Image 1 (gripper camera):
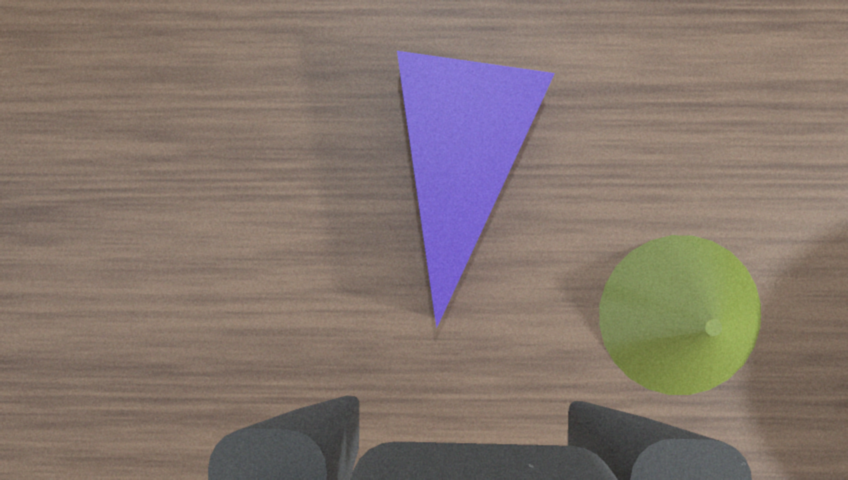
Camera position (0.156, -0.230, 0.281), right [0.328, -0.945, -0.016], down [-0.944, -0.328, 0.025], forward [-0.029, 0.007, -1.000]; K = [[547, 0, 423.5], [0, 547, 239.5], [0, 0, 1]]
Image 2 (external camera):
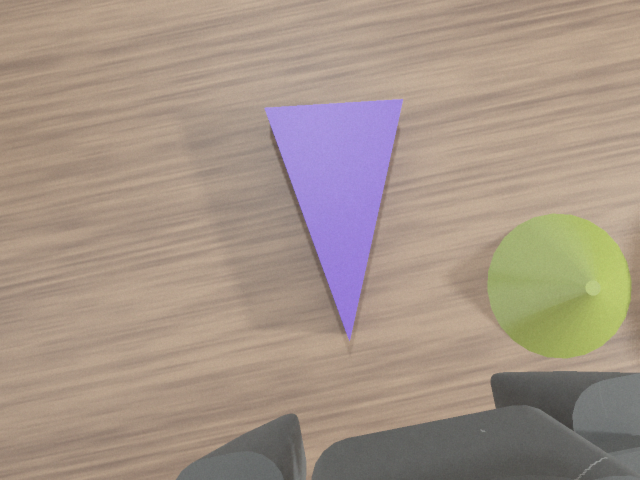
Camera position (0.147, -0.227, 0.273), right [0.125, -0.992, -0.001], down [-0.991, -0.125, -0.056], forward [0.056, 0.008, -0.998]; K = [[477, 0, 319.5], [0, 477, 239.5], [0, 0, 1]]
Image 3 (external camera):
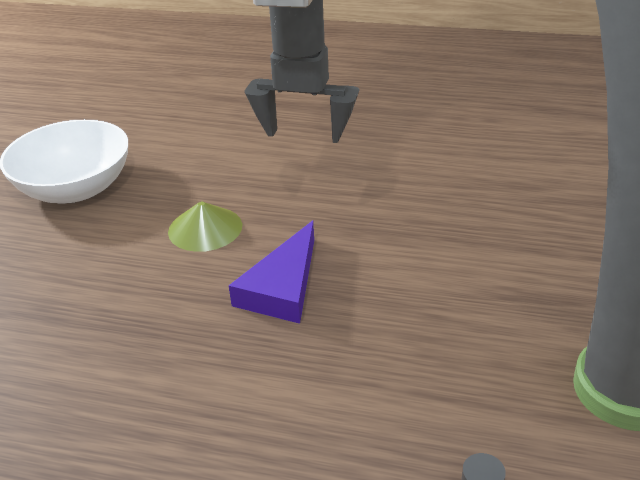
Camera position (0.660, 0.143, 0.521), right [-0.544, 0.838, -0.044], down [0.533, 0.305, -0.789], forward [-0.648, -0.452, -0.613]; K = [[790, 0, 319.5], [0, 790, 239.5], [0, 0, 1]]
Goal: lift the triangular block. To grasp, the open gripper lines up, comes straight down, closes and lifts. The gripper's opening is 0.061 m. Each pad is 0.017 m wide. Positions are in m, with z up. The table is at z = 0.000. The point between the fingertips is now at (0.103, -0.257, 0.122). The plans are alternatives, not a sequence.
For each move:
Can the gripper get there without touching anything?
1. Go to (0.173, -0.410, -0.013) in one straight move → No.
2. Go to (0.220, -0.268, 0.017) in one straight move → No.
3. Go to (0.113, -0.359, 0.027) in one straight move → Yes.
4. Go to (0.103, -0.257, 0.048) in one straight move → Yes.
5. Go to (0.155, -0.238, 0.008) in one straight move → Yes.
